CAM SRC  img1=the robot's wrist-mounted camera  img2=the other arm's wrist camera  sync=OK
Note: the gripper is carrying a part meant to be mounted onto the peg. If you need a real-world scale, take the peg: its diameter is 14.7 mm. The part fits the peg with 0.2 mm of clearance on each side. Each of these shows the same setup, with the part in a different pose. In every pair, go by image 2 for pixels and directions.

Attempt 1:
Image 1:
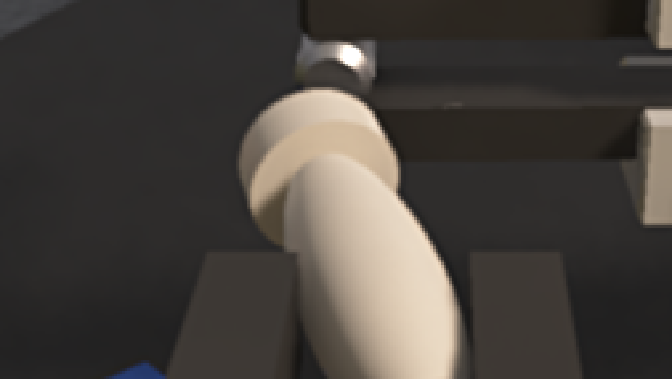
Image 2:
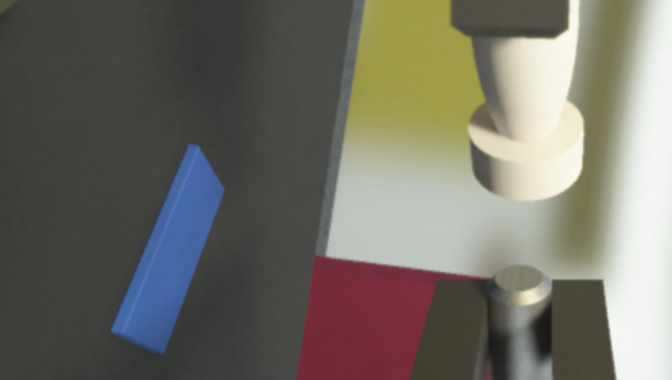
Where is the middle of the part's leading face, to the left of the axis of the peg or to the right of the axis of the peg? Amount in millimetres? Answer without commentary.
Right, 2 mm

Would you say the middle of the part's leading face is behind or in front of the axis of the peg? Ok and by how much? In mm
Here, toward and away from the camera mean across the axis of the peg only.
Behind, 1 mm

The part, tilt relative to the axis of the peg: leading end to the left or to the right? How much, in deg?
Right, 1°

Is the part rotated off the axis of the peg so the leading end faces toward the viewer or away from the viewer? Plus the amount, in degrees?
Away, 19°
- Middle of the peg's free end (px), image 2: [519, 277]

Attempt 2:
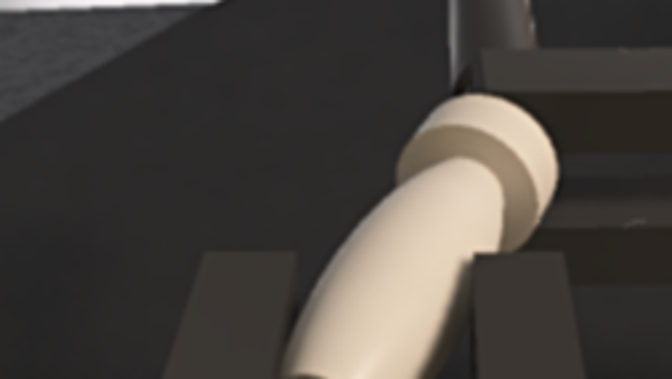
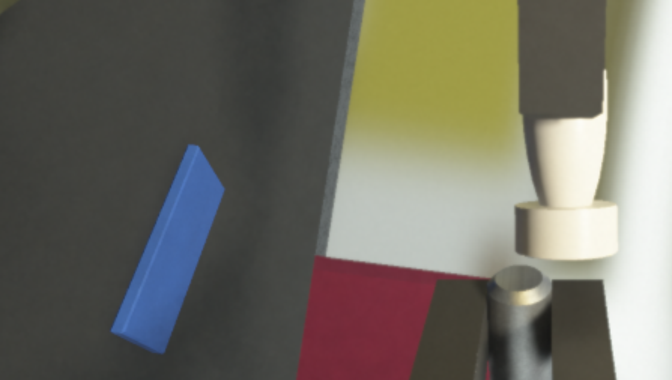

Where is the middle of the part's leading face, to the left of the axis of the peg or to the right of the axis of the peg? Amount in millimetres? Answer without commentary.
Right, 11 mm

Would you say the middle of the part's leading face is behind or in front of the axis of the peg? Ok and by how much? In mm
Behind, 4 mm

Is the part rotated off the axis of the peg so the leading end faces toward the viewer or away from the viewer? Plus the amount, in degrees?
Toward, 21°
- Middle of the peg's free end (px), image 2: [519, 277]
